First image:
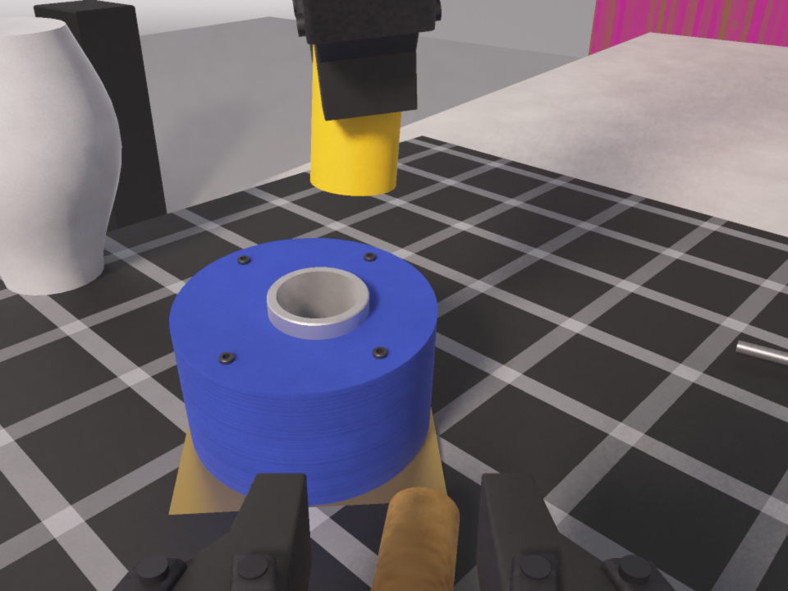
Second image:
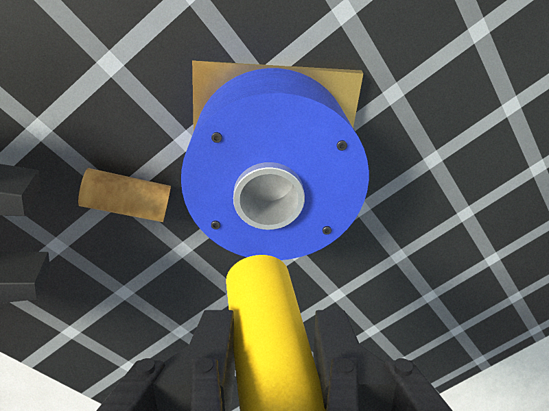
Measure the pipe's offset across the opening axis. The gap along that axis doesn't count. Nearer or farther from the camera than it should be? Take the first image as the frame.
nearer

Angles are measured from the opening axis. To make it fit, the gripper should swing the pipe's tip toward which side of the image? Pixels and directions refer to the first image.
Right

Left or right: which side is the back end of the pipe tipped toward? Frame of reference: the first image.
Right

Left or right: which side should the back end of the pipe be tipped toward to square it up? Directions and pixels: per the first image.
Left

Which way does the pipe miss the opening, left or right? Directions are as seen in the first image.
right

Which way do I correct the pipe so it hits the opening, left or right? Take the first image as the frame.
left

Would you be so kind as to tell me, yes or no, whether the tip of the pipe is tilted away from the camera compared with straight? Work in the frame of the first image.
No

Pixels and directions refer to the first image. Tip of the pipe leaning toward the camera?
Yes
